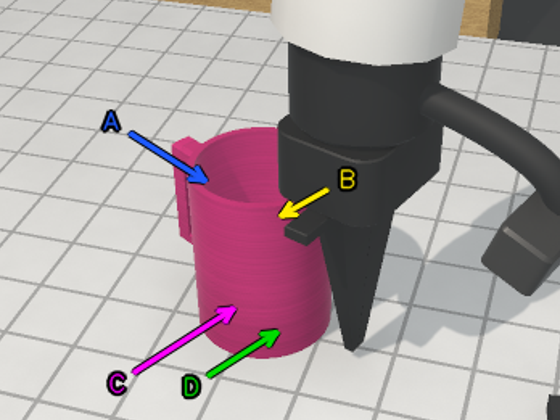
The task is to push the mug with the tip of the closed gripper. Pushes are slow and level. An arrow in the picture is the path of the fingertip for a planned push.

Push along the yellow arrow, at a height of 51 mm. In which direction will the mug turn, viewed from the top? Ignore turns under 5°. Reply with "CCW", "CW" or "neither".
neither

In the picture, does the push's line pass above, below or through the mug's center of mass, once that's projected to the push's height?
Through it

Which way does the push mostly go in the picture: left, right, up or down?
left
